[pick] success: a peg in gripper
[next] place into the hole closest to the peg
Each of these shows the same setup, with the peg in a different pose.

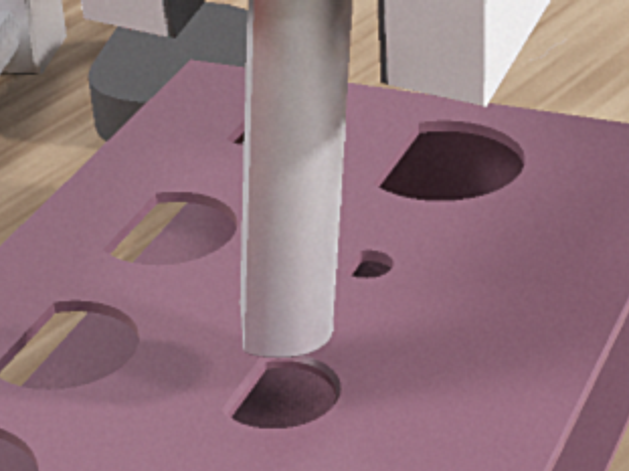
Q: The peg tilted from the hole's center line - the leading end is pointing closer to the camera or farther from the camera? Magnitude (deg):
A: 3° closer

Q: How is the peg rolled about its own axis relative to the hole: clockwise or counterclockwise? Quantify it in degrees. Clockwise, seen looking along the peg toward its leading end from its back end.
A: 27° counterclockwise

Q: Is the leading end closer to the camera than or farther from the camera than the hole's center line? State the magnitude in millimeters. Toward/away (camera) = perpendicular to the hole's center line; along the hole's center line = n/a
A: 2 mm farther
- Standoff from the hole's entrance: 10 mm

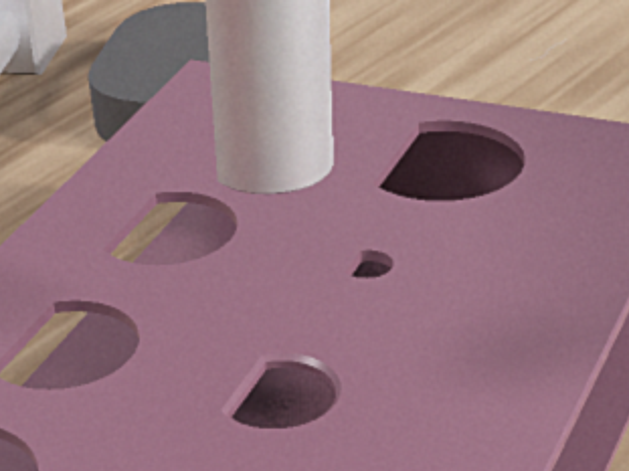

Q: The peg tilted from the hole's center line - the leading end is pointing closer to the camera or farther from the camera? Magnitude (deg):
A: 3° closer

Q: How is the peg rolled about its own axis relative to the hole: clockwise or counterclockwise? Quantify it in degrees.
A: 0°

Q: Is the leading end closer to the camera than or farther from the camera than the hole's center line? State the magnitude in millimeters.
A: 2 mm farther
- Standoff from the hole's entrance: 37 mm
